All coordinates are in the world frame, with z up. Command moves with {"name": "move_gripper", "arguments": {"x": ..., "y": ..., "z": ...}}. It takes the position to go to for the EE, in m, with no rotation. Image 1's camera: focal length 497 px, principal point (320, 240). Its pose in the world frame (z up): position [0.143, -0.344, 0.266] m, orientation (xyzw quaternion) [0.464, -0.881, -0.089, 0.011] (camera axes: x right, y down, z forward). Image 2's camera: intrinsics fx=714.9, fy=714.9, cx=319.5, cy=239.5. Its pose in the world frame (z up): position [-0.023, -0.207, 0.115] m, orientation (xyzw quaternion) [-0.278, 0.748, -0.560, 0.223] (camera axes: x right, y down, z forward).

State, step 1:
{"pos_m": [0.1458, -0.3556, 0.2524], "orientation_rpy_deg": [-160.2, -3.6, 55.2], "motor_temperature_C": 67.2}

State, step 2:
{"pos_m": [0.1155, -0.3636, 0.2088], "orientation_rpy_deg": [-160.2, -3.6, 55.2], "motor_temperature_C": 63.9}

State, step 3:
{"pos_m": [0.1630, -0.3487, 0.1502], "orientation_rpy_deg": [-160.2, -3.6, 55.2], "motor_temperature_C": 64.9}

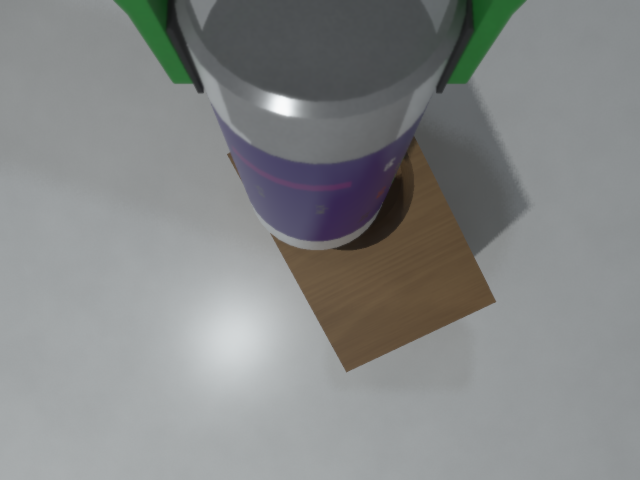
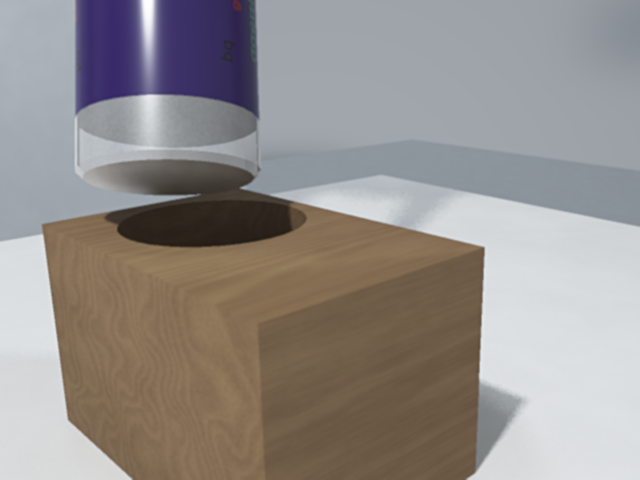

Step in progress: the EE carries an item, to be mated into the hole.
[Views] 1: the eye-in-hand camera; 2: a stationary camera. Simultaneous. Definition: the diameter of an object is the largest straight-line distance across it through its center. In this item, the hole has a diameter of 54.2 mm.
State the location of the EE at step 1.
[0.1458, -0.3556, 0.2524]
